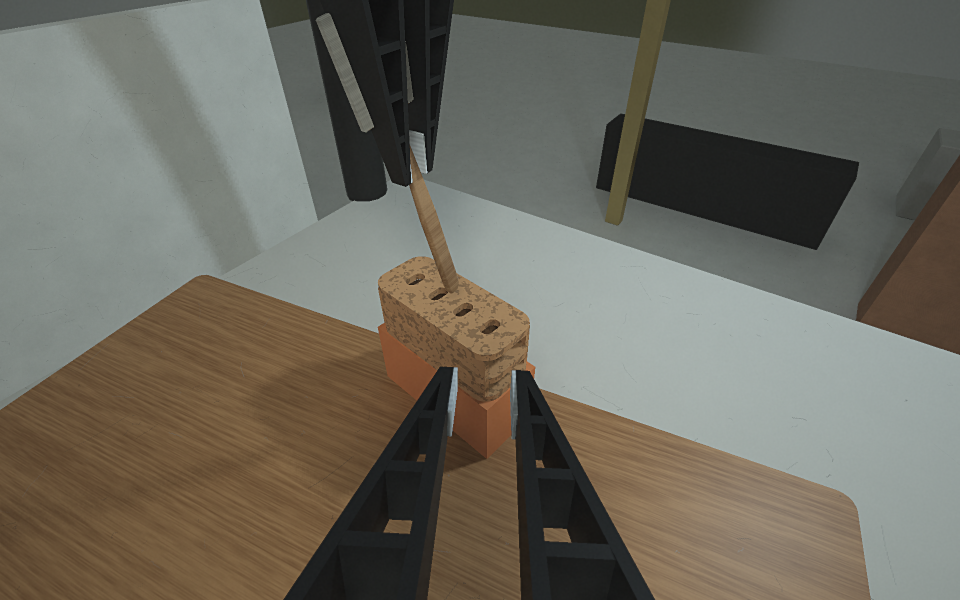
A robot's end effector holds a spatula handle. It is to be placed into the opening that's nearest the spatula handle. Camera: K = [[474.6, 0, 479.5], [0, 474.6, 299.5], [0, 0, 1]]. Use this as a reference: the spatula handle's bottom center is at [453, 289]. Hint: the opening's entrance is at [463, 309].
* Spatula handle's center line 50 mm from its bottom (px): [429, 220]
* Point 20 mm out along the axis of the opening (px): [462, 282]
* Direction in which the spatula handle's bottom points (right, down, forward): [0.19, 0.65, 0.74]
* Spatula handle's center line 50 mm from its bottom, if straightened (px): [449, 210]
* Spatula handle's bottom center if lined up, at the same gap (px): [462, 285]
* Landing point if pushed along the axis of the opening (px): [455, 313]
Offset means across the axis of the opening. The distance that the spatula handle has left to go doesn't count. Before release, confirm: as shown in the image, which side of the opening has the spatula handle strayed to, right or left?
Left
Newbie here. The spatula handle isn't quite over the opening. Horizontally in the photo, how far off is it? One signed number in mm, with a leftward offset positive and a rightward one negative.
+5 mm
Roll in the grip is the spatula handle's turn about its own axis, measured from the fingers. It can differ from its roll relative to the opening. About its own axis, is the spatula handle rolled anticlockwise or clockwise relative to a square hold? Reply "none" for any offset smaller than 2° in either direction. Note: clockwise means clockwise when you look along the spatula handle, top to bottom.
Clockwise
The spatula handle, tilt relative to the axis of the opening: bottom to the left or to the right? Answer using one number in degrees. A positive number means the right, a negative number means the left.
+11
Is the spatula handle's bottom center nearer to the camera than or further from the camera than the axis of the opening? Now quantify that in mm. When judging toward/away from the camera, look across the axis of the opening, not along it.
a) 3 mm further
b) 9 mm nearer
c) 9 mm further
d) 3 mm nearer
d
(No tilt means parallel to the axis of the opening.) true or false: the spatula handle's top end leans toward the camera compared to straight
true
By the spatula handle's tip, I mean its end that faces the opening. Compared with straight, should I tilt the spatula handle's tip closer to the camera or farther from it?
Closer to the camera.
